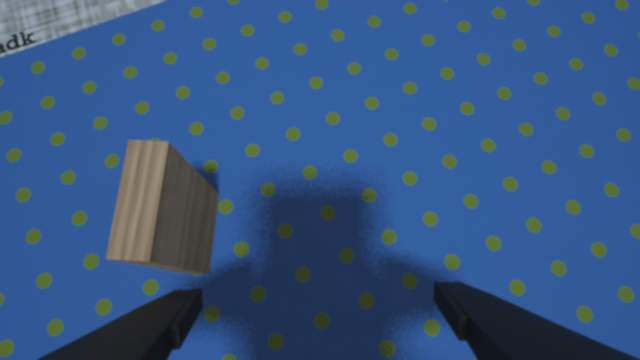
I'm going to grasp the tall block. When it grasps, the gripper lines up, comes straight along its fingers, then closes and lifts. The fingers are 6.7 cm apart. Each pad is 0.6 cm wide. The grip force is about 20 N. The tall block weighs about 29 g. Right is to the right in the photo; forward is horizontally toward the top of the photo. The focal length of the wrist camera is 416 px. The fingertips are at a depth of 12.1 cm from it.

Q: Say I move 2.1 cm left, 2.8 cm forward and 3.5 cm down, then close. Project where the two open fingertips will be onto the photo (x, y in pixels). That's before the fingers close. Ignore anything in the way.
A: [178, 223] and [350, 219]

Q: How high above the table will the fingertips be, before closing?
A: 5.7 cm

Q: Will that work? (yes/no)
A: no

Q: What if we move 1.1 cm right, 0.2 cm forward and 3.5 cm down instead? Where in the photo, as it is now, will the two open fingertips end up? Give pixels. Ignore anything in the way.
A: [257, 293] and [436, 288]

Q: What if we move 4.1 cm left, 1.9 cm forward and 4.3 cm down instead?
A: [132, 249] and [299, 244]
